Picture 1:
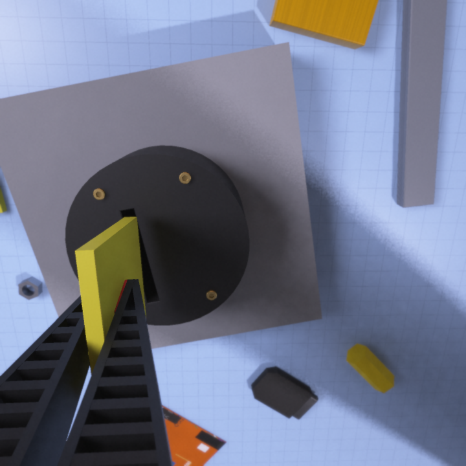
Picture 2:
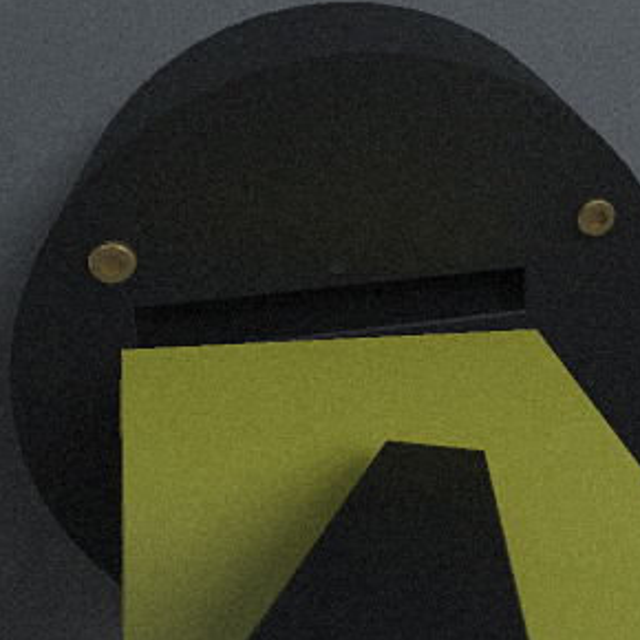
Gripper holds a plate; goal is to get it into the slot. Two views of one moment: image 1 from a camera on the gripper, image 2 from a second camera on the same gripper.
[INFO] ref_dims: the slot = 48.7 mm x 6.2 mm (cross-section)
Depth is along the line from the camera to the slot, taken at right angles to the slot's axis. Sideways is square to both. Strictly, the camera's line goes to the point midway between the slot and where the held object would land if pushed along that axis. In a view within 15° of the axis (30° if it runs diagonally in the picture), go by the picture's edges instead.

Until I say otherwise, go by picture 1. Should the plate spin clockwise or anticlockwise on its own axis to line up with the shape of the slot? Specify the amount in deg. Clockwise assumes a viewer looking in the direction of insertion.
Anticlockwise, 8 deg
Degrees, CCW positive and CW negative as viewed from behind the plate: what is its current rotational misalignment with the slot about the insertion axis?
-8°
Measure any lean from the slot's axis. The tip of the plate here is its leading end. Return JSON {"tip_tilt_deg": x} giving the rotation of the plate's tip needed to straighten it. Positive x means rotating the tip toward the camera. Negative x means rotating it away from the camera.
{"tip_tilt_deg": 7}
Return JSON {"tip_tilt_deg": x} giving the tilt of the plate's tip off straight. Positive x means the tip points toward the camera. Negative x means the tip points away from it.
{"tip_tilt_deg": -7}
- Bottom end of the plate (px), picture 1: (135, 269)
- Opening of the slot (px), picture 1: (140, 258)
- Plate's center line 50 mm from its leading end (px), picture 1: (103, 316)
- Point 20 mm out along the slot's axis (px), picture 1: (131, 276)
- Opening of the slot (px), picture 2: (340, 310)
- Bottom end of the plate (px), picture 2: (344, 358)
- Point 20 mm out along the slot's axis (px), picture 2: (351, 389)
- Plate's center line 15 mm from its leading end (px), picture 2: (371, 428)
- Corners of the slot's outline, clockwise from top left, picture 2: (133, 310), (524, 269), (525, 310), (139, 356)
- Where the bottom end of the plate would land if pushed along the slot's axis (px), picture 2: (337, 311)
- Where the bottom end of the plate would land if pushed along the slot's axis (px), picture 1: (141, 258)
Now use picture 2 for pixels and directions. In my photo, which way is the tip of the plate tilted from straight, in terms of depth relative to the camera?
Toward the camera
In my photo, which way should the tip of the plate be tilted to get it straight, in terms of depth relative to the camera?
Away from the camera
